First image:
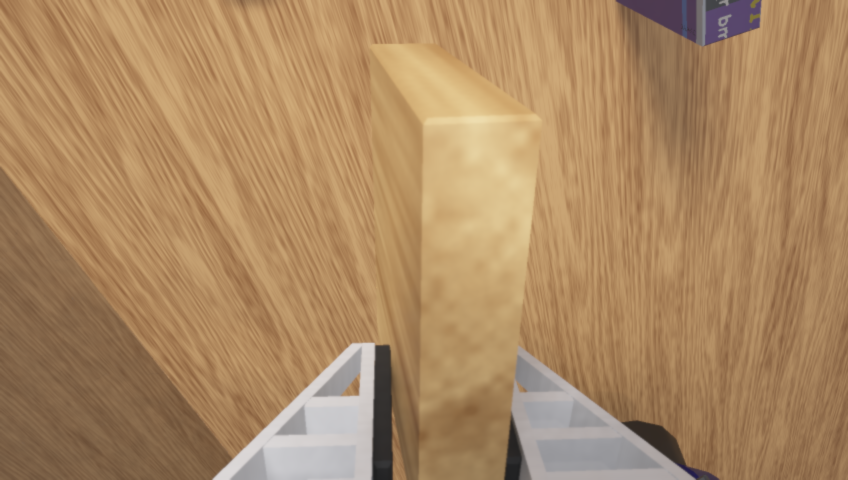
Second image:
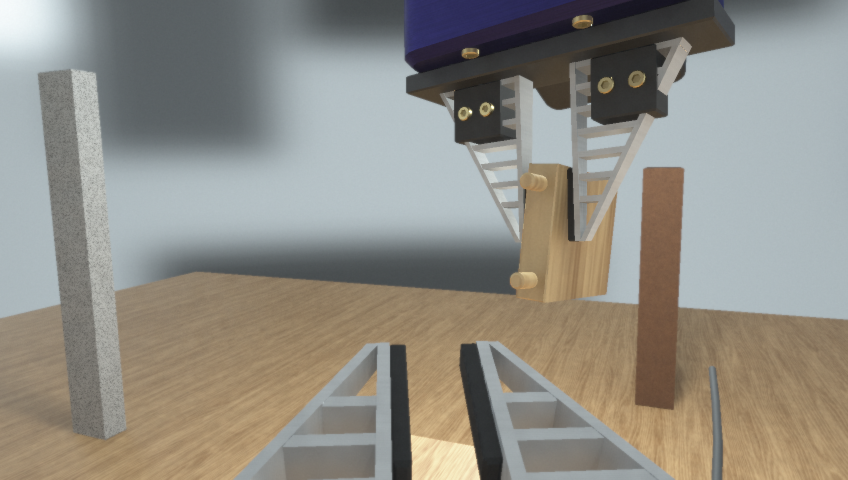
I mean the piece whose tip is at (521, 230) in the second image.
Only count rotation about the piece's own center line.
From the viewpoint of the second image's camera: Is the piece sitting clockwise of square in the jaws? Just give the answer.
yes
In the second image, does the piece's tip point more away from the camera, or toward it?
toward
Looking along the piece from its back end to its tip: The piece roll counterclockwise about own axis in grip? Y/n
yes
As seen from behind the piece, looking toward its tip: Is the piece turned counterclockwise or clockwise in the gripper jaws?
counterclockwise
